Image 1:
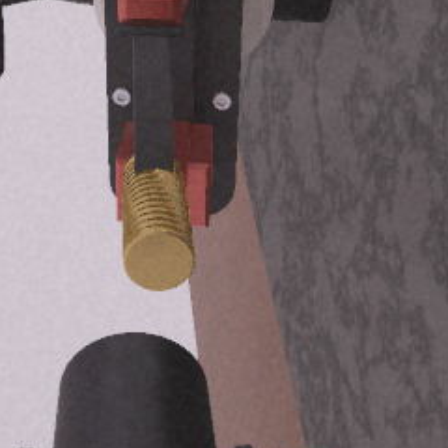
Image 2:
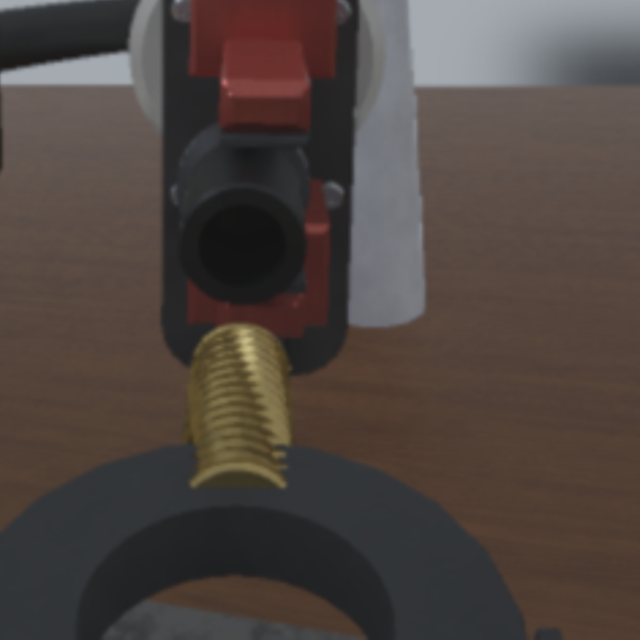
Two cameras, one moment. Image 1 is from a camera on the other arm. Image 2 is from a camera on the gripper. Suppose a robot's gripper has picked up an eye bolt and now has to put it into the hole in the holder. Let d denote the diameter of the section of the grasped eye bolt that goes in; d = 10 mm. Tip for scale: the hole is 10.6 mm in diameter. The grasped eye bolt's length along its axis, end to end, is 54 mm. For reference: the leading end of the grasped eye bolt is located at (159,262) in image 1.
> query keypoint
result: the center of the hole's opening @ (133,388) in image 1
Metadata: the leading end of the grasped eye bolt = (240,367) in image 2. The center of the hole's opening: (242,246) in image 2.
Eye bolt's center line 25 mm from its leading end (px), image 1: (152,167)
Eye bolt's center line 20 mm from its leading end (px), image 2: (237,499)
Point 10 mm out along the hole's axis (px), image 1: (132,320)
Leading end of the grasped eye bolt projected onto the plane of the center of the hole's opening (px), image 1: (168,387)
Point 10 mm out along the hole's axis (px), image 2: (241,284)
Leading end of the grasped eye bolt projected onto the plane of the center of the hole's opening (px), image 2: (241,275)
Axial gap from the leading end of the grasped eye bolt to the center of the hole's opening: 20.7 mm
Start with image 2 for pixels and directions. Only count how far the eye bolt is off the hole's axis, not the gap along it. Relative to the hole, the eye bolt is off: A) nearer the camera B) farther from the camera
B
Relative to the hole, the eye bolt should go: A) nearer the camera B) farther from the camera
A
